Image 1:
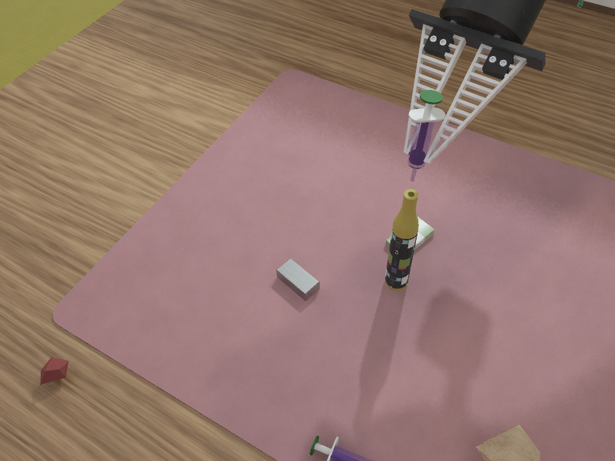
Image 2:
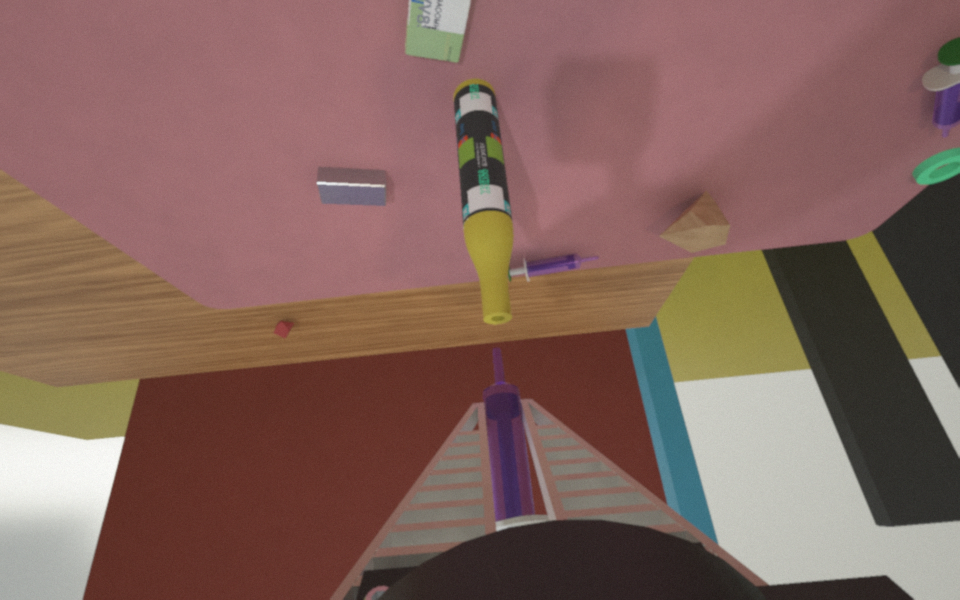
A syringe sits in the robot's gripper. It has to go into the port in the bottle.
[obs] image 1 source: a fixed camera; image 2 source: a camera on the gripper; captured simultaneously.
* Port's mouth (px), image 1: (411, 194)
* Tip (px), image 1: (412, 180)
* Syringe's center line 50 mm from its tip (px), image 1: (424, 128)
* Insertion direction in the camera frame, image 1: [0.03, 0.61, 0.79]
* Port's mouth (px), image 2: (497, 318)
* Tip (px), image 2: (496, 349)
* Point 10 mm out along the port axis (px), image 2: (500, 341)
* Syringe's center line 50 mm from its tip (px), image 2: (510, 487)
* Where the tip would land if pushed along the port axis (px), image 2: (493, 317)
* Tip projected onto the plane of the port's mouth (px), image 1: (410, 191)

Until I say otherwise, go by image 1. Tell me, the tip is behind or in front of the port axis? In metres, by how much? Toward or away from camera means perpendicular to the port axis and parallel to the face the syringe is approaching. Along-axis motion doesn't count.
Behind, 0.0023 m

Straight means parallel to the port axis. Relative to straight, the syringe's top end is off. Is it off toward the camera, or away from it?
away

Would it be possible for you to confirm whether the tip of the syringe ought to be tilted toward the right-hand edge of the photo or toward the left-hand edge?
It ought to be tilted toward the right-hand edge.

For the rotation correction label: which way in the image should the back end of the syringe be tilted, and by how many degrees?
Left, 2°
